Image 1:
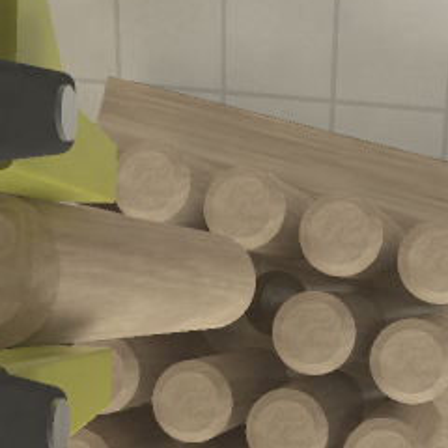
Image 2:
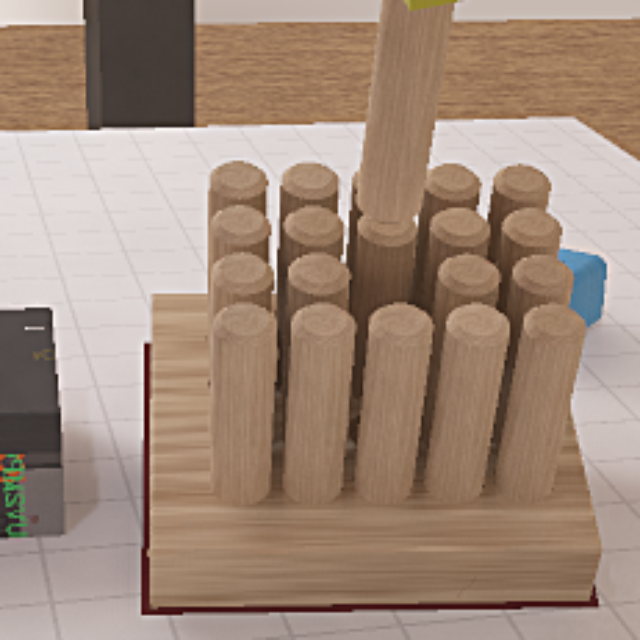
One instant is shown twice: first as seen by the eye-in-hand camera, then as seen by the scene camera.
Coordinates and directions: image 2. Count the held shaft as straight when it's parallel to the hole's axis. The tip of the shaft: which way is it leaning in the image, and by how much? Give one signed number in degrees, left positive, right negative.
2°
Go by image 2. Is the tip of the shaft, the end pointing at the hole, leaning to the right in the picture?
No
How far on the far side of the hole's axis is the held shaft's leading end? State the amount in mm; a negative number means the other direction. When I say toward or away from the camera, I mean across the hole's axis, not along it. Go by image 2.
-6.1
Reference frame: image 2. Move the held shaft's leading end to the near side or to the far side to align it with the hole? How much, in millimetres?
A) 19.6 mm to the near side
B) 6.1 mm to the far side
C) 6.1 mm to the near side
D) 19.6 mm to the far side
B
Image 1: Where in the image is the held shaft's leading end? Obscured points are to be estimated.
(213, 280)
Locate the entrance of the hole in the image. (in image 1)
(276, 303)
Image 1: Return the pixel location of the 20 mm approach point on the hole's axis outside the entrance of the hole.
(258, 304)
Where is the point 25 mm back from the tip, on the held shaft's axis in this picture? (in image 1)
(161, 278)
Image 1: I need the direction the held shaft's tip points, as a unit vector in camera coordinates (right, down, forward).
[0.22, -0.02, 0.98]
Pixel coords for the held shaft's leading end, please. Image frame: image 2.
(387, 209)
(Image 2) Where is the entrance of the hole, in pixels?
(377, 431)
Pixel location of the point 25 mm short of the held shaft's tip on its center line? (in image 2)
(400, 120)
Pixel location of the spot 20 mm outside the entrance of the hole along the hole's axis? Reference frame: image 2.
(383, 378)
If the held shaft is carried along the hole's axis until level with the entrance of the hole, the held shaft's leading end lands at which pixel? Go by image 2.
(363, 446)
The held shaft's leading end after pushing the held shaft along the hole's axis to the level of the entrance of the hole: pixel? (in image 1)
(298, 286)
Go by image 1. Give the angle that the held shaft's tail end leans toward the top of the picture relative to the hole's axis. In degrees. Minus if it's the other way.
0
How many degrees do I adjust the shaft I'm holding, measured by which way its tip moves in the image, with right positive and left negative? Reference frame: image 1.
-2°
